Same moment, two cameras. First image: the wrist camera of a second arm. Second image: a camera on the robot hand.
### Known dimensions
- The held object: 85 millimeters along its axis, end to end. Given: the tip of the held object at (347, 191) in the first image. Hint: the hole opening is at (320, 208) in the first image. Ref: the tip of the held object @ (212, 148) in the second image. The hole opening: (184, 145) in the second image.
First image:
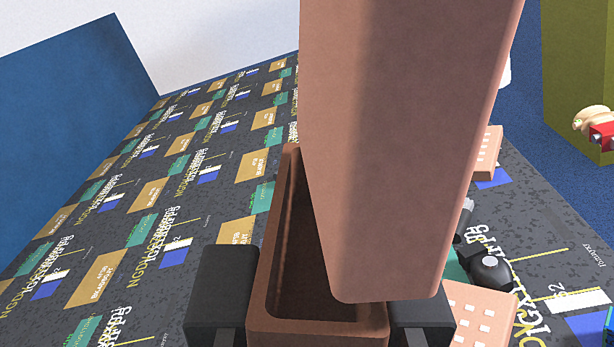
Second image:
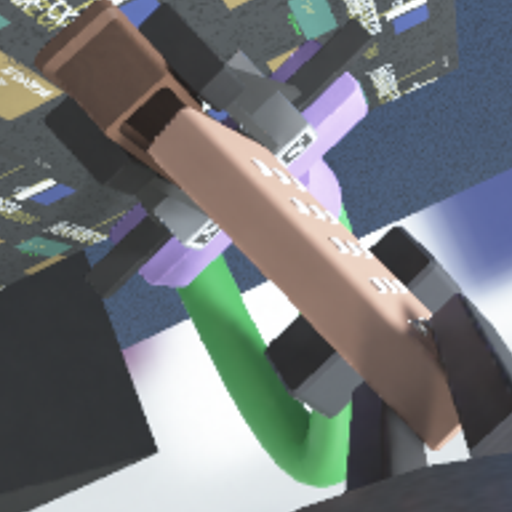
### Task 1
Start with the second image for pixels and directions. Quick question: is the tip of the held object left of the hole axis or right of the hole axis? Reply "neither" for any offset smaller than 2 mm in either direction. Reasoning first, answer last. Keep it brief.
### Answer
Tip at (212, 148), hole at (184, 145)
Gap along the axis ≈ 4.6 mm
Pushed straight in, it lands at (200, 135)
Its miss has a component of 18.7 px right
Scale that way ≈ 4.24 px/mm
Offset = 18.7 / 4.24 = 4.4 mm
Answer: right
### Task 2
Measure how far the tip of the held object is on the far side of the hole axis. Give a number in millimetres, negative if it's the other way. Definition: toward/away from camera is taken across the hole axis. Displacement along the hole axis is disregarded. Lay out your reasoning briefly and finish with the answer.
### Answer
The second image: tip at (212, 148), hole at (184, 145)
The first image: tip at (347, 191), hole at (320, 208)
Let g be the gap along the axis, d the offset away from the second image's camera, and s the offset to the right in the second image
s ≈ 4.4 mm
In the second image it looks 4.6 mm out along the axis: 0.88 g + 0.47 d - 0.01 s = 4.6
In the first image it looks 3.0 mm out along the axis: 0.82 g - 0.58 d - 0.02 s = 3.0
Solving: g = 4.6 mm, d = 1.2 mm
Answer: 1.2
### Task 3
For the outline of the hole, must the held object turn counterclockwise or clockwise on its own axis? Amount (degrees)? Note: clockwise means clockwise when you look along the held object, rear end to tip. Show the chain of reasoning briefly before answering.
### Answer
Across its tip, its midline runs from (197, 165) to (228, 131)
Matched to the hole, that would run from (195, 164) to (229, 132)
So it's rolled about 9° counterclockwise
Answer: 9° clockwise
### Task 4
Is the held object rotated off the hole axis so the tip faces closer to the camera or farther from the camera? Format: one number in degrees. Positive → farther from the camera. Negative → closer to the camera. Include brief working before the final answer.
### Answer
If it were straight, the held object would be seen about 63° from end-on
It's seen about 65° from end-on
Its rear end leans 65 - 63 = 2° farther from the camera, so its tip points closer to the camera
Answer: -2
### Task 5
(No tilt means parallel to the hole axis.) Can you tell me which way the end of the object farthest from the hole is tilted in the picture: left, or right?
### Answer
Right
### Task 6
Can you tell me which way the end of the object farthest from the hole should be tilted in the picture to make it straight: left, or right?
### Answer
Left
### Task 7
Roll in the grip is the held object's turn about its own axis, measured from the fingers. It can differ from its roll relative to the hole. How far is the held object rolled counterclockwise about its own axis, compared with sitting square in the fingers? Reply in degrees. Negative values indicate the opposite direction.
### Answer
1
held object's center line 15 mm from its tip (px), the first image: (356, 108)
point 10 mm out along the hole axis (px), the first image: (322, 158)
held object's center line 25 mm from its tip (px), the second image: (283, 221)
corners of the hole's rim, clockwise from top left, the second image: (115, 129), (165, 83), (237, 158), (199, 192)
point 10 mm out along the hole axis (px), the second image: (211, 174)
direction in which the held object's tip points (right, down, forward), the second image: [-0.69, -0.70, 0.18]
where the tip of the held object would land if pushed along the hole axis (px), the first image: (345, 214)
